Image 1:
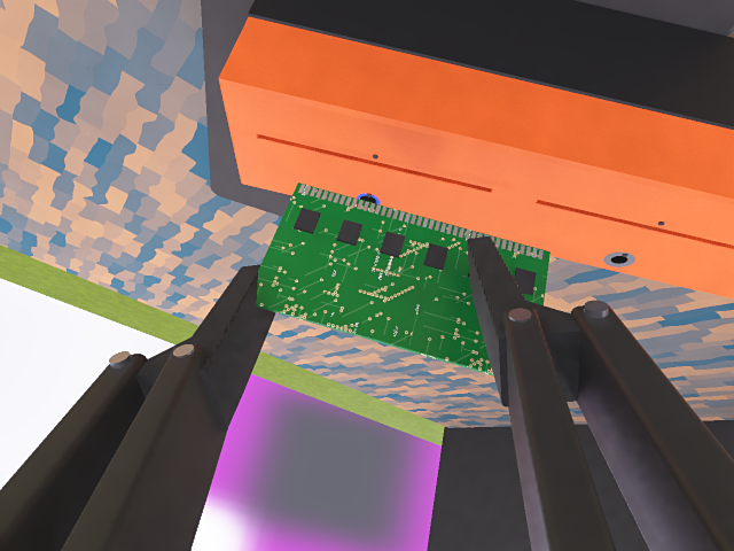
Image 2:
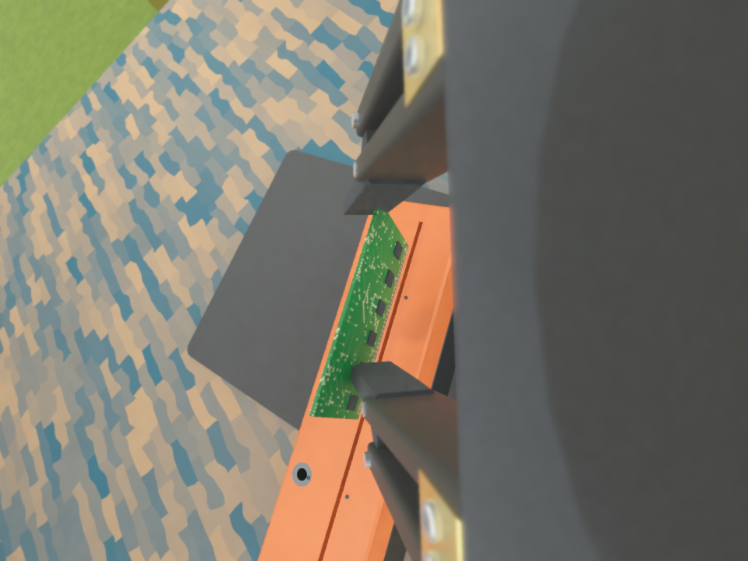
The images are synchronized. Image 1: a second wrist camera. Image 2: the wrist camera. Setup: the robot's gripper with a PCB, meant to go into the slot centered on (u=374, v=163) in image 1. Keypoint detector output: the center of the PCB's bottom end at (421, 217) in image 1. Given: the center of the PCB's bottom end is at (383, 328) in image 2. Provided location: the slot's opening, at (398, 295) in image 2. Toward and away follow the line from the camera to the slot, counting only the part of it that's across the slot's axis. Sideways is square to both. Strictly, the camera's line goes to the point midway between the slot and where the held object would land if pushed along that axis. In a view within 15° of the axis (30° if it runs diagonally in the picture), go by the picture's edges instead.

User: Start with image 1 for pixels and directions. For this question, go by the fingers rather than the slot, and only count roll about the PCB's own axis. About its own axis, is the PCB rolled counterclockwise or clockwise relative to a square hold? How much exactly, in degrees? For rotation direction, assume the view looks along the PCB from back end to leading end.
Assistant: Clockwise, 13°
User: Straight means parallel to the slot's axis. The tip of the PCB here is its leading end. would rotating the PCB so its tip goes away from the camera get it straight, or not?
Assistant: no
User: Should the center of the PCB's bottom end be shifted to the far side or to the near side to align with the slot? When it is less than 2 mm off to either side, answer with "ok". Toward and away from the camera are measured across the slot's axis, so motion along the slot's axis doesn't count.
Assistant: Far side
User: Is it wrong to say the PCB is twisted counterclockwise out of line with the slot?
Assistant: No
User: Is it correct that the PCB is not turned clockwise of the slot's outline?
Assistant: Yes
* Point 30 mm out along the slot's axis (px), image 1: (355, 234)
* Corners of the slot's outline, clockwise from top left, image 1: (261, 135), (487, 188), (486, 191), (261, 139)
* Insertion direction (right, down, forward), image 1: [0.20, -0.87, 0.45]
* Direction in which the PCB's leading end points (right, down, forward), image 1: [0.27, -0.84, 0.47]
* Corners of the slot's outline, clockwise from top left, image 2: (418, 223), (421, 224), (377, 372), (374, 371)
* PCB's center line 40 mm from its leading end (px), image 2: (352, 305)
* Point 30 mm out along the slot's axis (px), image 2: (378, 281)
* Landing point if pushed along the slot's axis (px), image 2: (397, 334)
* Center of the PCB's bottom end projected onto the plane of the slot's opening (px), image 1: (431, 167)
